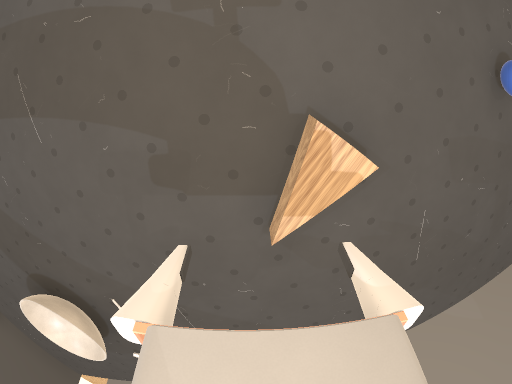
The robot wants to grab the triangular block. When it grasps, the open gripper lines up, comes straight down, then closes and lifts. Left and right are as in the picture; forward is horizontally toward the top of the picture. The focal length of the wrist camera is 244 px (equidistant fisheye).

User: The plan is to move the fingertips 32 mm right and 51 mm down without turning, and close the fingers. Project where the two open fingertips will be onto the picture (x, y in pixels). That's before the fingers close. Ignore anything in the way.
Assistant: [242, 206] and [354, 204]

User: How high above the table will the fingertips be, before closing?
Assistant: 8 mm

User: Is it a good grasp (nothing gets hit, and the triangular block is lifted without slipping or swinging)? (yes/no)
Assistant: yes

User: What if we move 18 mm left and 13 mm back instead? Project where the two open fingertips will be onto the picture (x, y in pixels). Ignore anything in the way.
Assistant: [168, 261] and [309, 261]

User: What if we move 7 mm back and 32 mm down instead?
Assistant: [200, 227] and [324, 226]

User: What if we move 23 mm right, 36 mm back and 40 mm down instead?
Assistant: [233, 250] and [341, 246]

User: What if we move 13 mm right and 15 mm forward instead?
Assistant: [209, 230] and [361, 226]
